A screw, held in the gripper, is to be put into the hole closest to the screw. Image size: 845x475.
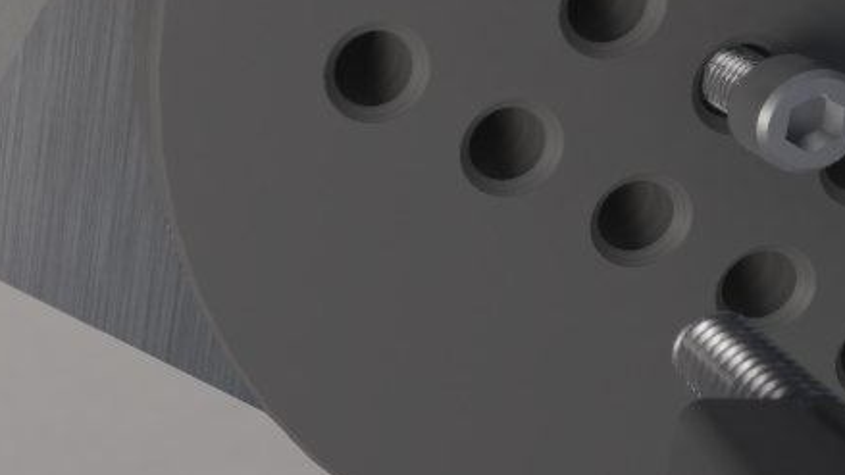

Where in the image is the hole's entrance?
[511, 148]
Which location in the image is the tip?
[713, 347]
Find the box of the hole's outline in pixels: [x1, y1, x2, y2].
[472, 111, 551, 184]
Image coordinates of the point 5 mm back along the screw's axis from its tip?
[749, 381]
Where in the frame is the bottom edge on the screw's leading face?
[705, 384]
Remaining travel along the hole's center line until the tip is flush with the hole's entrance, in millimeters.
40.3 mm
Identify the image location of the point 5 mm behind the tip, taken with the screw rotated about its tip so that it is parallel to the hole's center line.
[749, 381]
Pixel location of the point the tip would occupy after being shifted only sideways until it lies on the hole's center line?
[718, 334]
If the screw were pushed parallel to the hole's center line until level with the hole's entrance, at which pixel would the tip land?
[508, 158]
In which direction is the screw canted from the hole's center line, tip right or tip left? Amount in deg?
0°
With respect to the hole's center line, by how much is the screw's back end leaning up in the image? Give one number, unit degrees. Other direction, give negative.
0
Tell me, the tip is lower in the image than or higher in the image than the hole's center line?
lower
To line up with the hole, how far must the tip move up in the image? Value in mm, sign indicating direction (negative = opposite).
1.0
